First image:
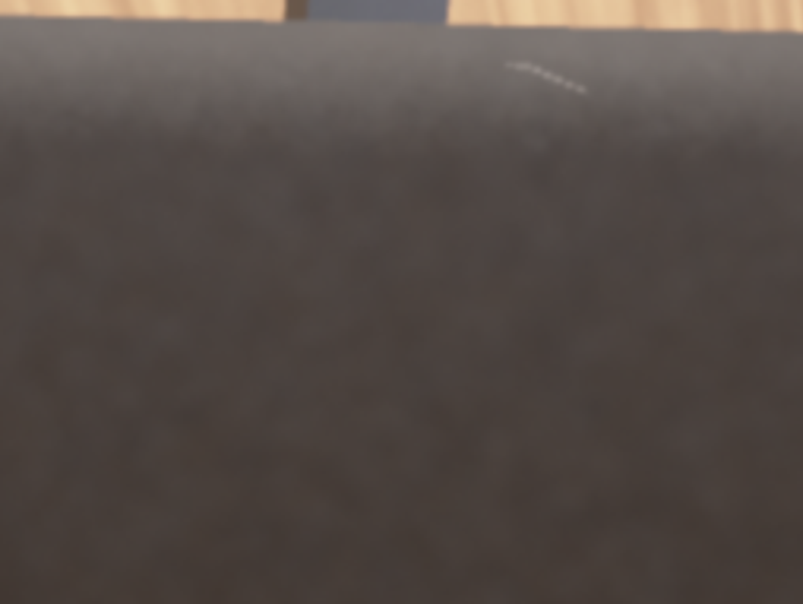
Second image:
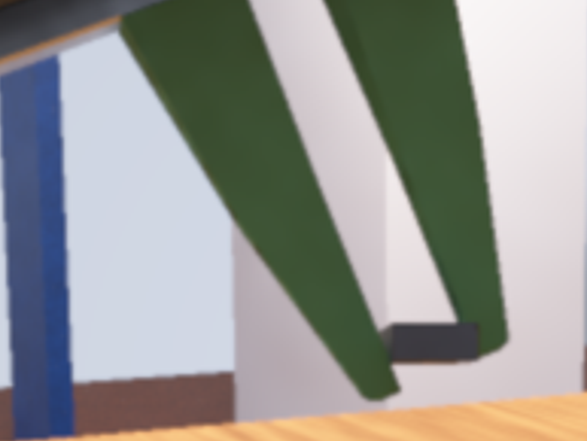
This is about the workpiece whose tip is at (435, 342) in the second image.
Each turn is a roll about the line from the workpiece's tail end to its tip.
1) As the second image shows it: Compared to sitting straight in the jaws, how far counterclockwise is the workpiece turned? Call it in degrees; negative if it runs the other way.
-22

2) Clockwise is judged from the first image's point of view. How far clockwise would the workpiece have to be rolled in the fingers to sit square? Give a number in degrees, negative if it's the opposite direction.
22

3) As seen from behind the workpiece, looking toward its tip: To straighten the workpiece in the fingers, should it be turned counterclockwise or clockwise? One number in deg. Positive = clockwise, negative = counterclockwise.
22

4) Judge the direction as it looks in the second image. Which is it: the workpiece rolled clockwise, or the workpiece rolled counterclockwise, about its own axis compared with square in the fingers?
clockwise
